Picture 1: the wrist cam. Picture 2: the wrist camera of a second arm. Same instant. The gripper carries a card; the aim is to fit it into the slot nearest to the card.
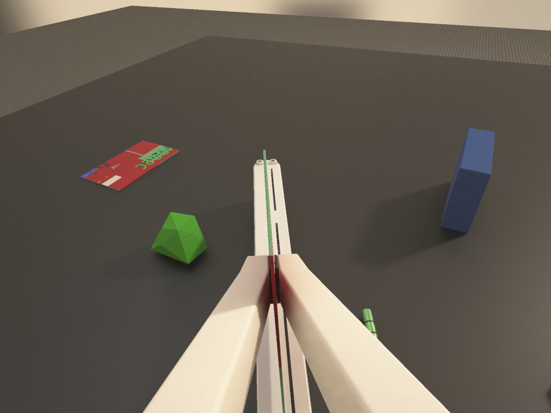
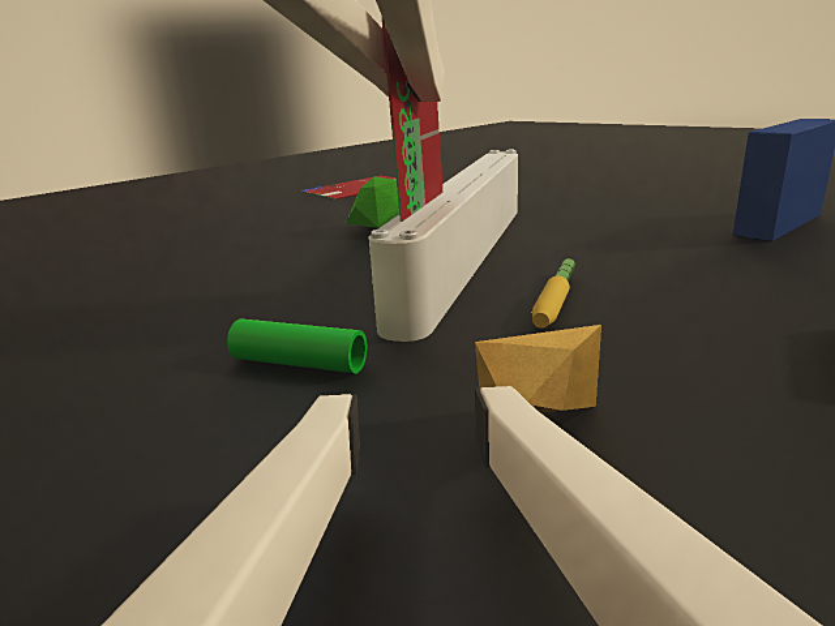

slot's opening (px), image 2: (430, 215)

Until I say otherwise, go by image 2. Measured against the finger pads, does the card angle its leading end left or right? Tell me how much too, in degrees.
right, 2 degrees

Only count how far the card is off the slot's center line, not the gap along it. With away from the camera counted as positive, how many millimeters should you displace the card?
-5 mm
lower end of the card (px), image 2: (423, 205)
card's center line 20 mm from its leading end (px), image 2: (419, 155)
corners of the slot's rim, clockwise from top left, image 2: (407, 232), (446, 201), (449, 201), (411, 232)
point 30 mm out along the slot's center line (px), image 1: (288, 319)
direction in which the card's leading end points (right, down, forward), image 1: [0.05, 0.80, 0.60]
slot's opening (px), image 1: (288, 360)
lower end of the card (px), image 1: (279, 349)
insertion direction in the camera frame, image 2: [0.05, 0.92, 0.38]
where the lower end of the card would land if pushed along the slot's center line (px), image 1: (279, 353)
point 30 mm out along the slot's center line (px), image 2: (427, 138)
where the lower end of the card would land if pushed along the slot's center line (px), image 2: (424, 213)
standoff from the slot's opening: 3 mm
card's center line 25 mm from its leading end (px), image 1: (276, 315)

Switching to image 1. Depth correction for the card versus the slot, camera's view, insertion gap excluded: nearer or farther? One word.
nearer
